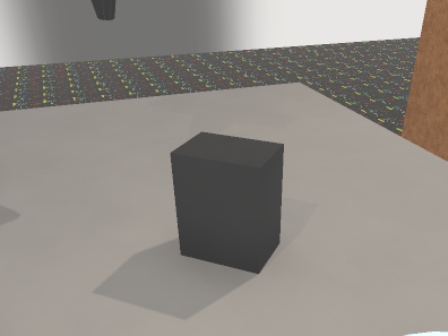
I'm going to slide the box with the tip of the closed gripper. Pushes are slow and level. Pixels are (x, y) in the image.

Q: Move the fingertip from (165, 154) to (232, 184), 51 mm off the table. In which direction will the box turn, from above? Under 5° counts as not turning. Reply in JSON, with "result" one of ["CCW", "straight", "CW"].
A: {"result": "CW"}
